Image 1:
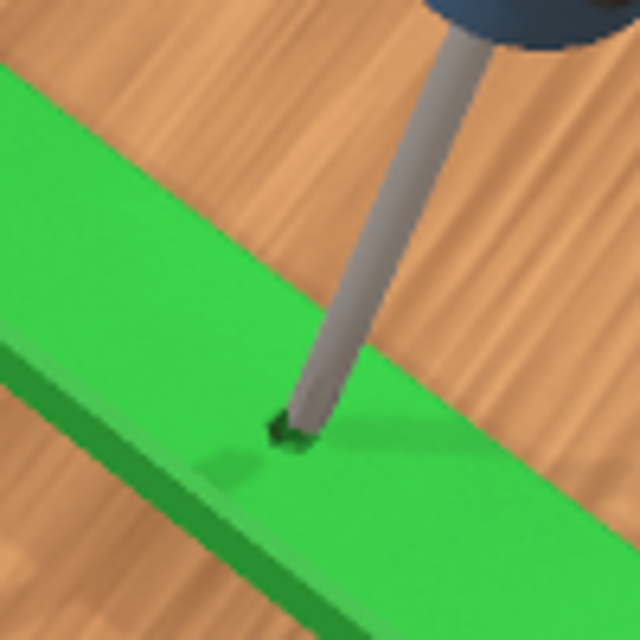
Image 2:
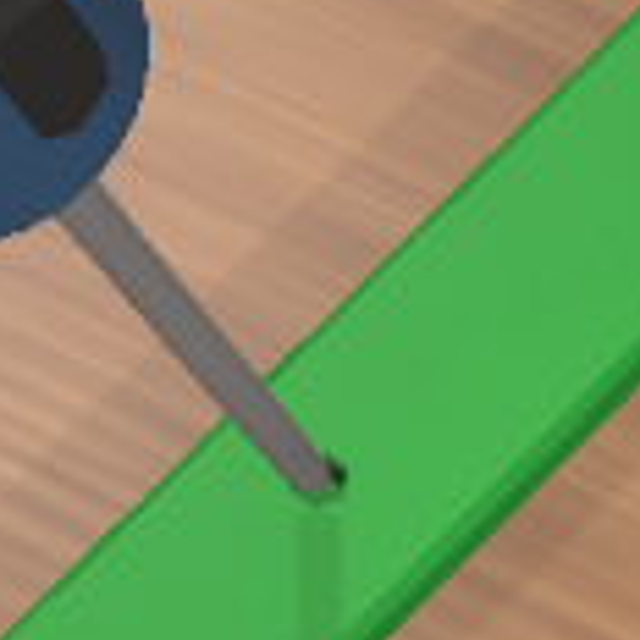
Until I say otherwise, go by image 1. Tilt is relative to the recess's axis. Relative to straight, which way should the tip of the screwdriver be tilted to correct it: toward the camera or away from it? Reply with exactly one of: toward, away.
toward

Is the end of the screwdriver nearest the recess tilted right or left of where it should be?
left

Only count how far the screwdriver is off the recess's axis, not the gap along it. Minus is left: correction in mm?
-1 mm

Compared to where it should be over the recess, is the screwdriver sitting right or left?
right

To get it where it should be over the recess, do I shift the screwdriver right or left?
left
